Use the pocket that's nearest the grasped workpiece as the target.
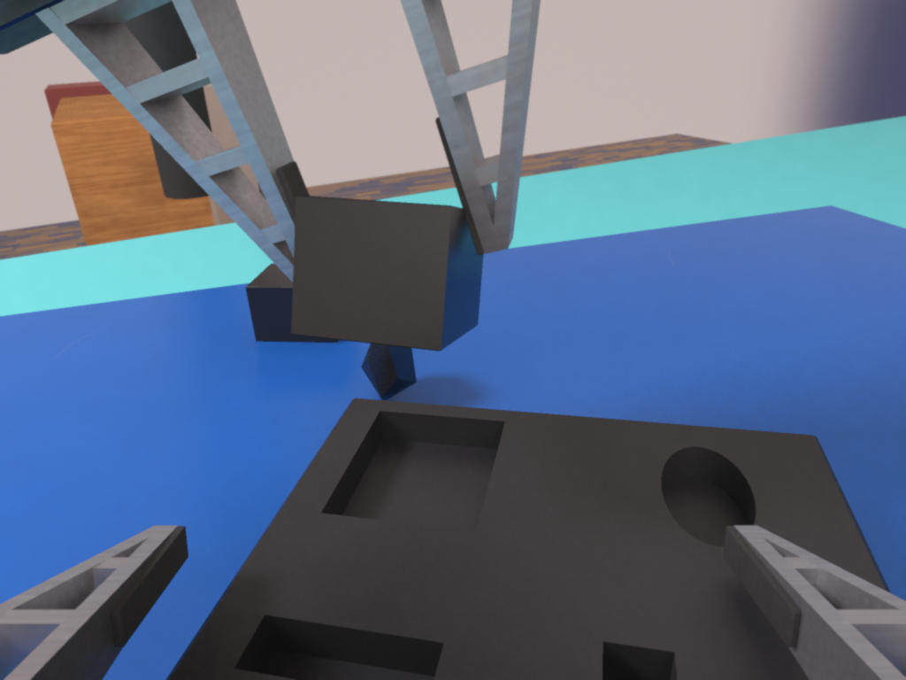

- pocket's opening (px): (421, 462)
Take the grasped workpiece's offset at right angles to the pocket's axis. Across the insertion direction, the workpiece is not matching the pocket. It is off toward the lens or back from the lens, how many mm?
Toward the lens, 11.3 mm.
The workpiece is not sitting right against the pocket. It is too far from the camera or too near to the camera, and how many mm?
Too near to the camera, by 11.3 mm.
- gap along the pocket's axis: 38.9 mm
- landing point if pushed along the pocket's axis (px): (409, 496)
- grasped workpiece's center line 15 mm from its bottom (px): (399, 248)
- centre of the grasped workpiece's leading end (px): (394, 329)
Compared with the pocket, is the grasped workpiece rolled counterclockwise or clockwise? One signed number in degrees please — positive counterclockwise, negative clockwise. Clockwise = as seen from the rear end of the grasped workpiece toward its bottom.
0
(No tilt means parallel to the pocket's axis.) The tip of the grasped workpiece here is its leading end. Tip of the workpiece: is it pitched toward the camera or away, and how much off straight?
Toward, 16°
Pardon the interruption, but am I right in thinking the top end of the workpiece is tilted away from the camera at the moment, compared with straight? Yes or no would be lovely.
Yes
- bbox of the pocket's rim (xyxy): [320, 410, 505, 531]
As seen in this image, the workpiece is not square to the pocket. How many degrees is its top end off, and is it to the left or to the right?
8 degrees, to the right
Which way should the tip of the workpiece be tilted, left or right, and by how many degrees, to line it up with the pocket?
Right, 8 degrees
